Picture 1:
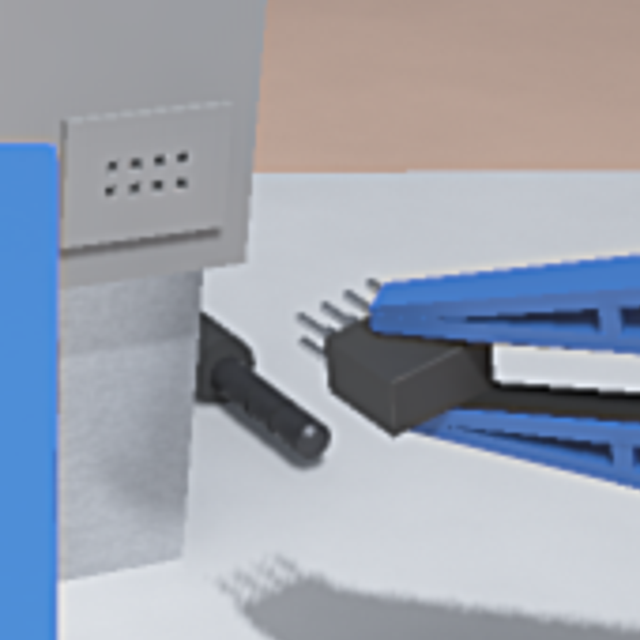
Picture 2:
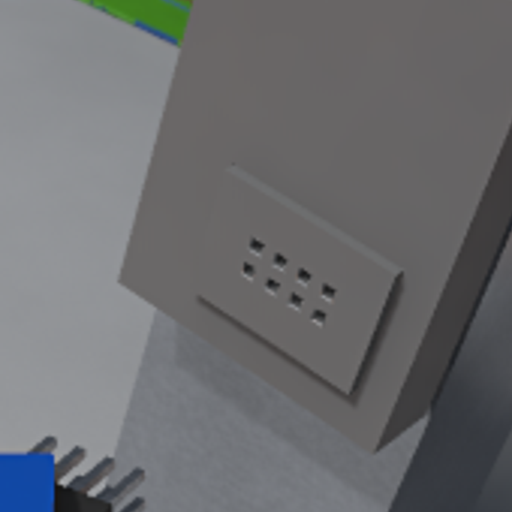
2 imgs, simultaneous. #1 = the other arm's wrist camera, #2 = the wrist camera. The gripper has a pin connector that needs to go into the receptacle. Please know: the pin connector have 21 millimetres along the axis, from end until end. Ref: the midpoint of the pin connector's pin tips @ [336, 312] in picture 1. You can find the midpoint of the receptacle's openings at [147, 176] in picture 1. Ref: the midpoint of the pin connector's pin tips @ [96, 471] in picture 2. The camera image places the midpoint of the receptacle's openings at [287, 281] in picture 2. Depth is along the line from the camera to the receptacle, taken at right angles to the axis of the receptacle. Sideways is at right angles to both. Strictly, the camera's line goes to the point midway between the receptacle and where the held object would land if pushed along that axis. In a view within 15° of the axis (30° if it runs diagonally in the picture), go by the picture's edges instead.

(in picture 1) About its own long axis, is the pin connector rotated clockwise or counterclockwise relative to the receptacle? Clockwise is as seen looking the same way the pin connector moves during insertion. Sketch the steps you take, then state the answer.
Across its tip, its midline runs from [297, 331] to [374, 293]
Matched to the receptacle, that would run from [297, 320] to [373, 304]
So it's rolled about 15° counterclockwise
So: Counterclockwise
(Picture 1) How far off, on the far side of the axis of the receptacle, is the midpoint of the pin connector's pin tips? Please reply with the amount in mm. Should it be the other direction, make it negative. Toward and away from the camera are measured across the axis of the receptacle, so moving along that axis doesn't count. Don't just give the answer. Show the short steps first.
Picture 1: tip at [336, 312], receptacle at [147, 176]
Picture 2: tip at [96, 471], receptacle at [287, 281]
Let g be the gap along the axis, d the offset away from picture 1's camera, and s the offset downward in picture 1
s ≈ 0.2 mm
In picture 1 it looks 28.2 mm out along the axis: 0.56 g + 0.83 d = 28.2
In picture 2 it looks 7.0 mm across the axis (down is positive): 1.0 d - 0.05 s = 7.0
Solving: g = 40.0 mm, d = 7.0 mm
So: 7.0
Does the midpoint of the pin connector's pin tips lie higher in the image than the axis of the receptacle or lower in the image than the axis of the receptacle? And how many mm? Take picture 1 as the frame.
Lower, 0.2 mm
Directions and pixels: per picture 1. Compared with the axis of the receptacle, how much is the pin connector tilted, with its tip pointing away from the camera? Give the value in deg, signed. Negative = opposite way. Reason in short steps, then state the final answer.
Tip at [336, 312]
20 mm back along its center line: [439, 382]
If it were straight, that would be at [425, 376]
The difference has a component of 15.2 px away from the camera
At about 6.5 px/mm, that's 15.2 / 6.5 = 2.3 mm
Its rear end leans asin(2.3 / 20) = 7° that way, so its tip points toward the camera
So: -7
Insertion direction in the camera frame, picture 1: [-0.43, -0.39, 0.81]
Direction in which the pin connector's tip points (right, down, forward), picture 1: [-0.52, -0.42, 0.74]
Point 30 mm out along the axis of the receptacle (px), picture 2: [126, 372]
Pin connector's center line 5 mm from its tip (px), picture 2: [67, 496]
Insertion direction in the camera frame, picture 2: [0.65, -0.45, 0.61]
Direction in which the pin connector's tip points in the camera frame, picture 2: [0.58, -0.55, 0.60]
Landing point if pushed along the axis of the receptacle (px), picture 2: [314, 336]
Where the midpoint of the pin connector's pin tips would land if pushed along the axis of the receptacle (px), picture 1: [182, 202]
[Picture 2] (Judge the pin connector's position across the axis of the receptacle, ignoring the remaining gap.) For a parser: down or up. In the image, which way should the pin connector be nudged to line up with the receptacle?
up
